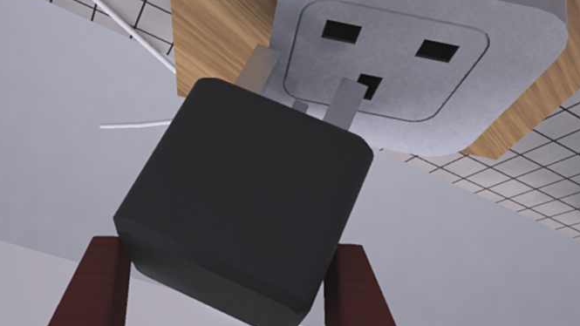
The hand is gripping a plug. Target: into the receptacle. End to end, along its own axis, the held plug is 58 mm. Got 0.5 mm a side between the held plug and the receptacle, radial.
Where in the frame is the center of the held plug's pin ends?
(305, 92)

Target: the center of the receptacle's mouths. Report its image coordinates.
(375, 68)

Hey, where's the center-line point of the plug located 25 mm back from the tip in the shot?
(266, 170)

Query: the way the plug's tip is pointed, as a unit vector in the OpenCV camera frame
[0.42, -0.84, 0.35]

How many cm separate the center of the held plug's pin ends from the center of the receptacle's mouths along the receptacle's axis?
0.38 cm

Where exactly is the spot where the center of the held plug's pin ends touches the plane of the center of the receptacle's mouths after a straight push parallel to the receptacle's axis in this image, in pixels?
(307, 81)

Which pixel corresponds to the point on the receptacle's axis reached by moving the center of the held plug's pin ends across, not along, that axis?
(373, 81)

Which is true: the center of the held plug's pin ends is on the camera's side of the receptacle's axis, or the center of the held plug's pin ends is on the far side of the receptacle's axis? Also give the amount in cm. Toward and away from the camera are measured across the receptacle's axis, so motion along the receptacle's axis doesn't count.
0.70 cm to the far side

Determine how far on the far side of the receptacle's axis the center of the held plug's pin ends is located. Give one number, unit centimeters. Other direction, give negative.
0.70

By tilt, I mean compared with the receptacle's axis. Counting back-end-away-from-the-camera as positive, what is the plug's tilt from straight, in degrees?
-3 degrees

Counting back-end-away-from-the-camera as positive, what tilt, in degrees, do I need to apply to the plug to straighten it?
3 degrees

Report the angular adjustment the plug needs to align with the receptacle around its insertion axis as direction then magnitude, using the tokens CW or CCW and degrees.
CW 2

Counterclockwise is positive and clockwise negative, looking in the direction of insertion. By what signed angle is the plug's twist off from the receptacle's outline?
+2°

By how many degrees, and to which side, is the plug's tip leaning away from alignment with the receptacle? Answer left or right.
14 degrees, right

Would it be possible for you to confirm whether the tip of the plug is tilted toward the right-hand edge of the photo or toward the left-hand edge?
It is tilted toward the right-hand edge.

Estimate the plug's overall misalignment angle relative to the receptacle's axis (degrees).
15
